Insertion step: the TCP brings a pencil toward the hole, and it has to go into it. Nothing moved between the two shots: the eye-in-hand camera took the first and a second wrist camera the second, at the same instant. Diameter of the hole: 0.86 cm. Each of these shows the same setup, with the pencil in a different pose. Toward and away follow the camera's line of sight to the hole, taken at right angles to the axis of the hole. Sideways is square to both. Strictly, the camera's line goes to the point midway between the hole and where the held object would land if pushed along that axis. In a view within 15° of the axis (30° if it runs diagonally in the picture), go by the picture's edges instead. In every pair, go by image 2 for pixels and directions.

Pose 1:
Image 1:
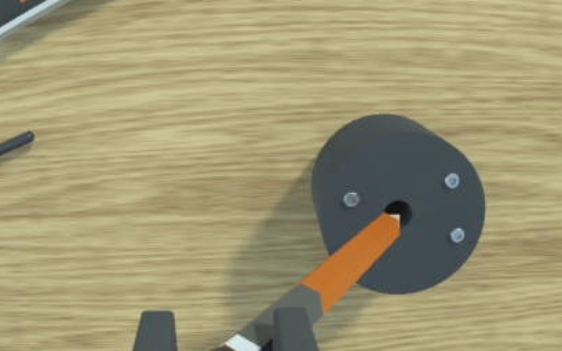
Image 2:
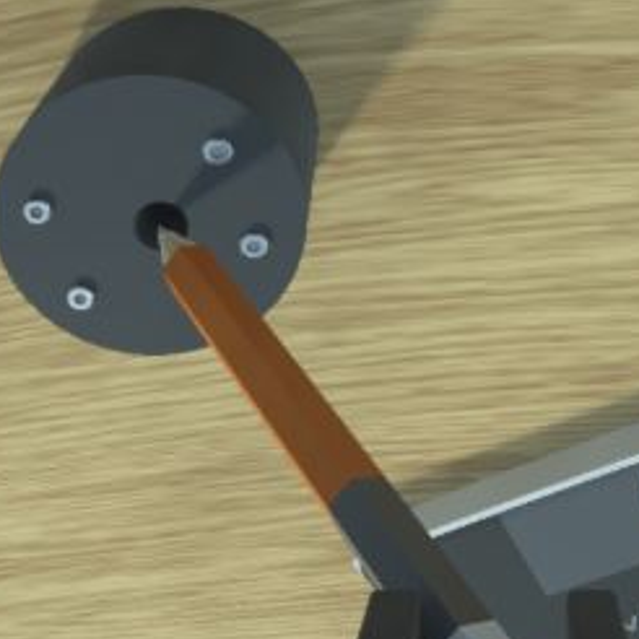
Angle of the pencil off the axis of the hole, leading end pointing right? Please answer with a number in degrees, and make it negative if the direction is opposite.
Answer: -25
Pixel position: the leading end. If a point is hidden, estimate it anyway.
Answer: [160, 228]

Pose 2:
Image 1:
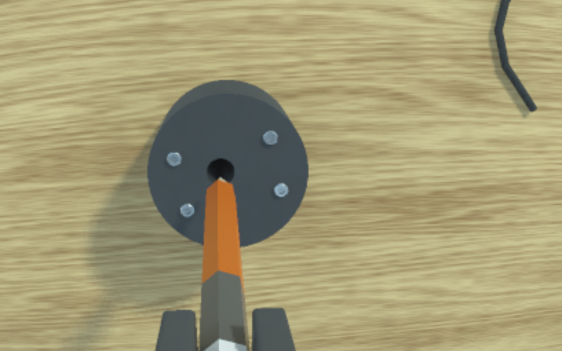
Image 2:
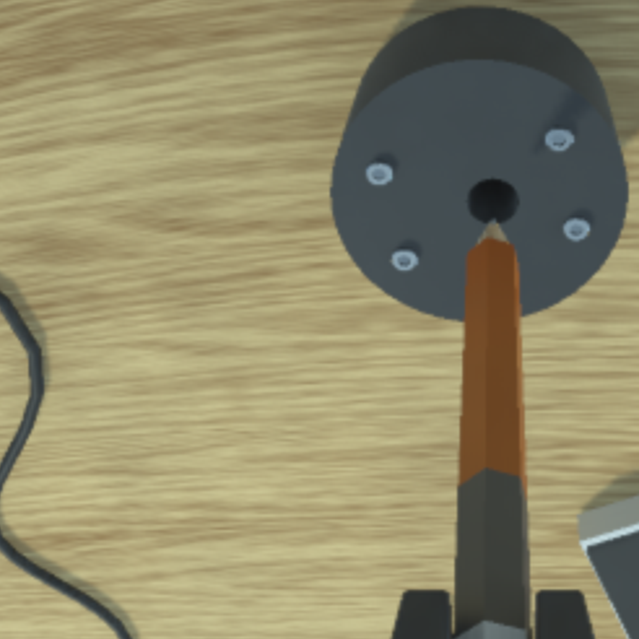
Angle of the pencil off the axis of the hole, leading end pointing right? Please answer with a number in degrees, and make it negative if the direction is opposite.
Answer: 0
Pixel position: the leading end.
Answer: [492, 222]

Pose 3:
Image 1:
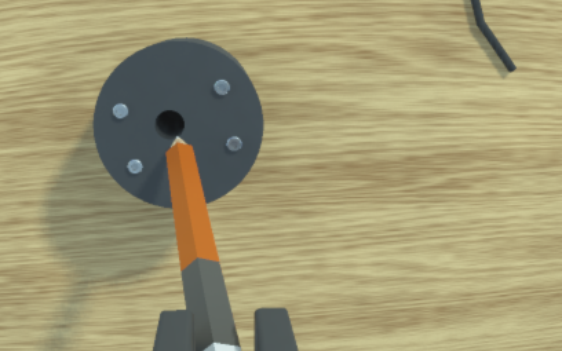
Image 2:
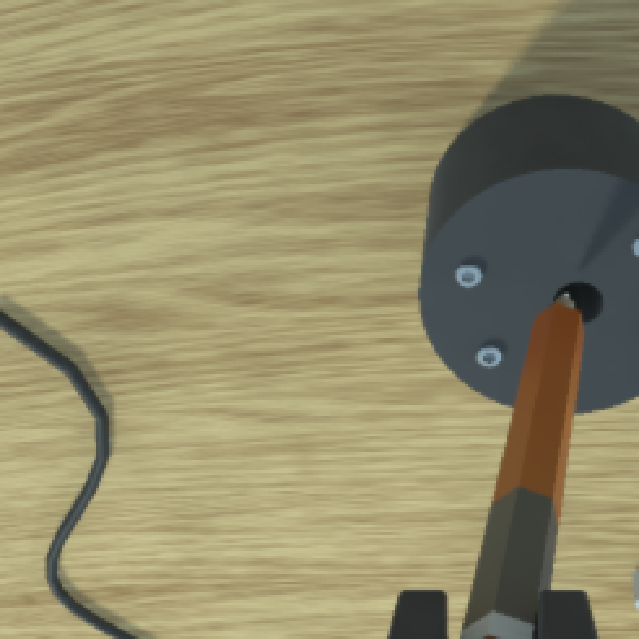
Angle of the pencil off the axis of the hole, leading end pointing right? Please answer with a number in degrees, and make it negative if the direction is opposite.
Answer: 6
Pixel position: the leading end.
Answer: [565, 295]

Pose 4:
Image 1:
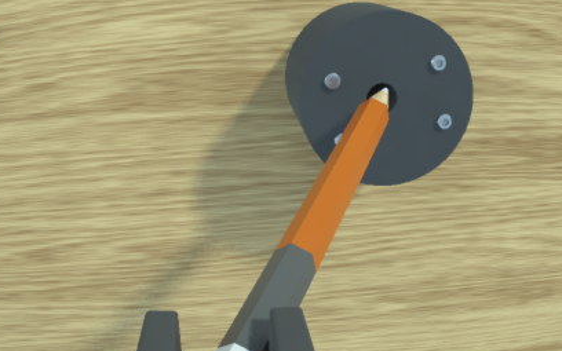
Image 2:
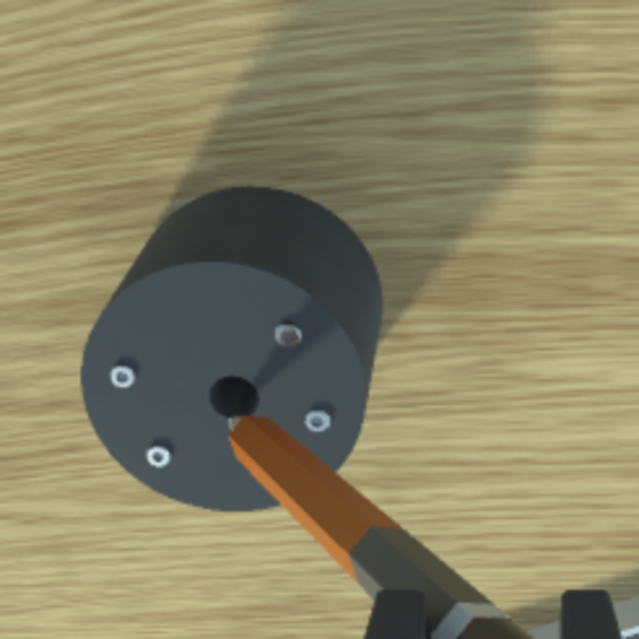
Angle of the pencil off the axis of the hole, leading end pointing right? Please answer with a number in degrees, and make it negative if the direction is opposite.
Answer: -17
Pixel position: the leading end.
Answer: [232, 419]

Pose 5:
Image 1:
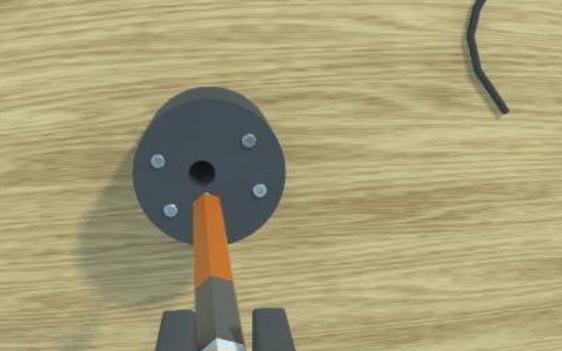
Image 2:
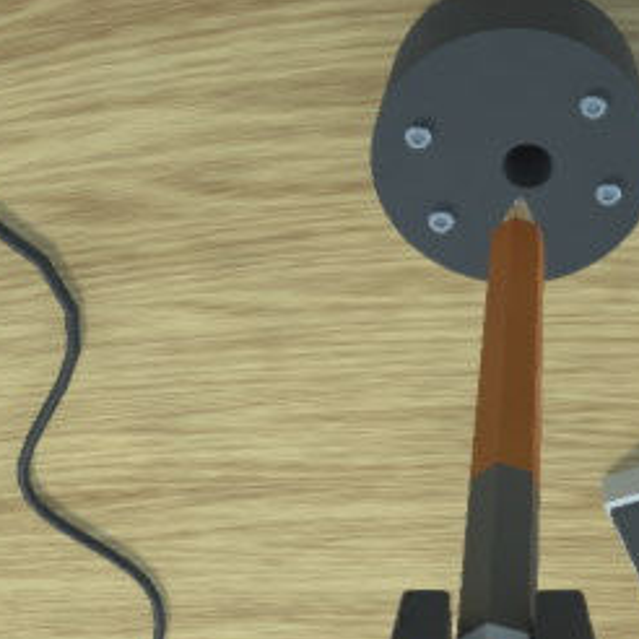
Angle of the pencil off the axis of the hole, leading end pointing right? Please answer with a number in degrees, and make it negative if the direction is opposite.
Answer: 2
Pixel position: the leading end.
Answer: [520, 199]

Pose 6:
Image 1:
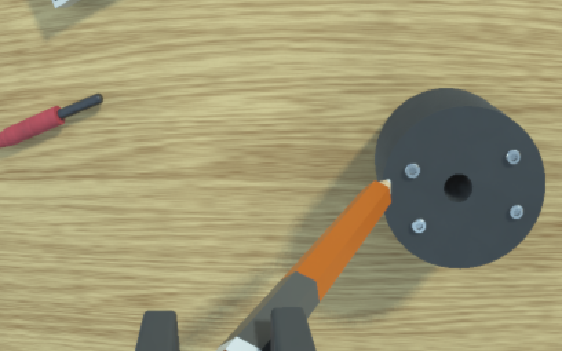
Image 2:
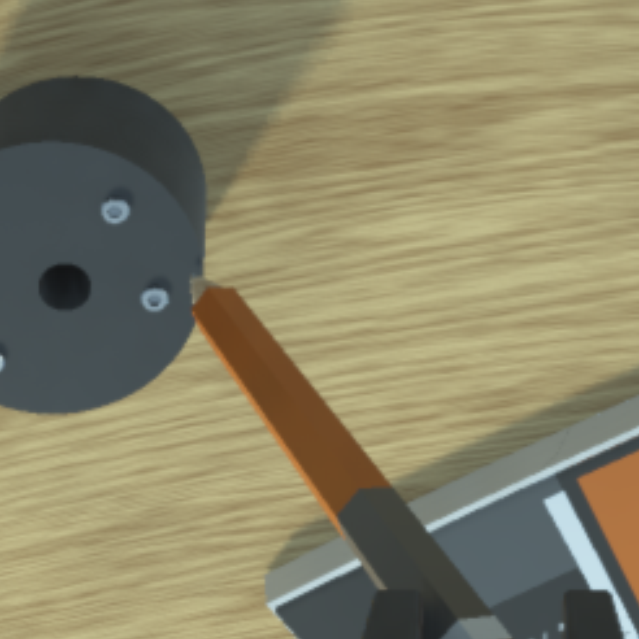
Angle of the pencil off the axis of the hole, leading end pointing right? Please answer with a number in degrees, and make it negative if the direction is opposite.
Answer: -16
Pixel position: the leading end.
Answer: [192, 275]
